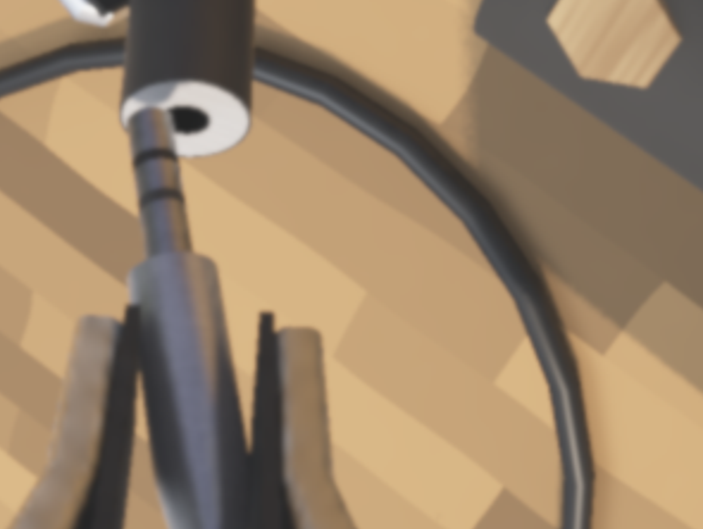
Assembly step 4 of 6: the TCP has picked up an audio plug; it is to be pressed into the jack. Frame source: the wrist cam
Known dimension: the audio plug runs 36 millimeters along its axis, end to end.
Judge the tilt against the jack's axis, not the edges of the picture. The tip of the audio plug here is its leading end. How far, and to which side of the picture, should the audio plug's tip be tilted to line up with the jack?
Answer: 11° to the right
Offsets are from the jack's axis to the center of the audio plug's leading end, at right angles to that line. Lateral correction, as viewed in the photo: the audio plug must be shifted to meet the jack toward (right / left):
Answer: Right
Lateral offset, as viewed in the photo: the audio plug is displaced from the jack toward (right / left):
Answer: Left
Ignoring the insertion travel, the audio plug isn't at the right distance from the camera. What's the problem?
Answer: It's too close to the camera.
